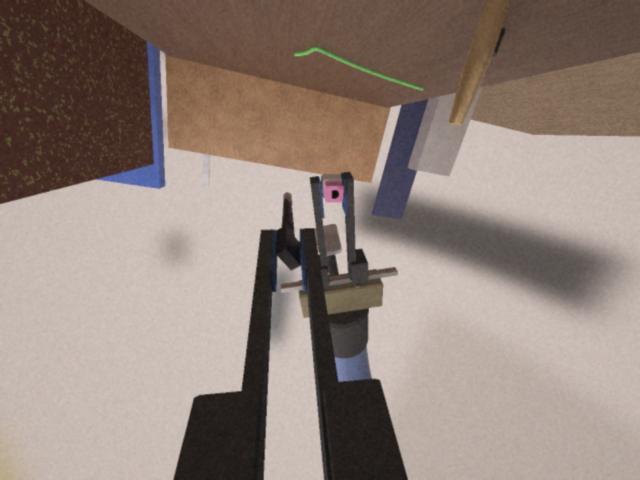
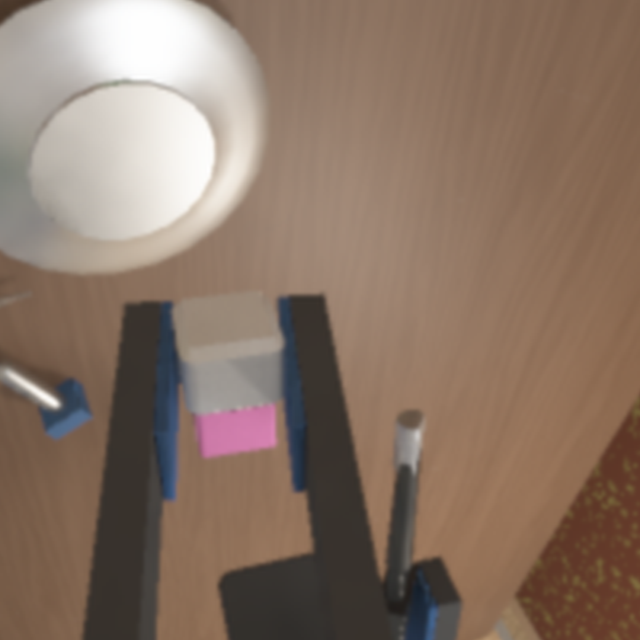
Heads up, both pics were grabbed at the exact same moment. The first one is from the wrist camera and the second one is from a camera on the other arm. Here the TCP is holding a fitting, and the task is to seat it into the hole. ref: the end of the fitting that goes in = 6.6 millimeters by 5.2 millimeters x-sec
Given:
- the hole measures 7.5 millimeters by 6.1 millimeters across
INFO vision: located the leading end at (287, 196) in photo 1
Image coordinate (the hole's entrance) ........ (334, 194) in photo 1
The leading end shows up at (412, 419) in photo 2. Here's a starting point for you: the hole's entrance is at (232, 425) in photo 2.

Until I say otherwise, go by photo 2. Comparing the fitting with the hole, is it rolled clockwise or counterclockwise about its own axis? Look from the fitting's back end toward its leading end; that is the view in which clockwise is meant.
counterclockwise
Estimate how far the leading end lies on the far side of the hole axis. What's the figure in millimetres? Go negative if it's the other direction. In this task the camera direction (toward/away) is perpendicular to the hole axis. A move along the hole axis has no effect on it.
12.5
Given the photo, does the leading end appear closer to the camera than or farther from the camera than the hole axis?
farther
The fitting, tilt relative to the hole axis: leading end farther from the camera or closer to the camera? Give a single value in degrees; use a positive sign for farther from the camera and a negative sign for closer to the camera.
4.0
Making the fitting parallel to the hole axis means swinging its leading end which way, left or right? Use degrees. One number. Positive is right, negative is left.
1.0
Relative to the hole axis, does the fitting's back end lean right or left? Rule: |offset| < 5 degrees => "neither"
neither
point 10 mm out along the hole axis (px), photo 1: (336, 199)
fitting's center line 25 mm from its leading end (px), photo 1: (287, 214)
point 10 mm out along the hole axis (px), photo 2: (235, 464)
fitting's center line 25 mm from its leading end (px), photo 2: (404, 509)
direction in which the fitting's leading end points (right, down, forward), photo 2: [0.01, -0.80, -0.59]
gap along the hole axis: 8.5 mm
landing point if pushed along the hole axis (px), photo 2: (417, 386)
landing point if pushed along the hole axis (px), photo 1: (287, 191)
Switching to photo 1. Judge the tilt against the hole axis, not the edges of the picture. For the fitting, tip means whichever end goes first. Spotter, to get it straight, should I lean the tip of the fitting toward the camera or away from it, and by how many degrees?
Away from the camera, 4.1°
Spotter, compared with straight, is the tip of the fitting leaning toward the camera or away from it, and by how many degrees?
Toward the camera, 4.1°
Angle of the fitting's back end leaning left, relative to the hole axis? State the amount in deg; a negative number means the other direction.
0.7
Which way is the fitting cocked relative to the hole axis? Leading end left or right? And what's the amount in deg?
0.7 degrees right
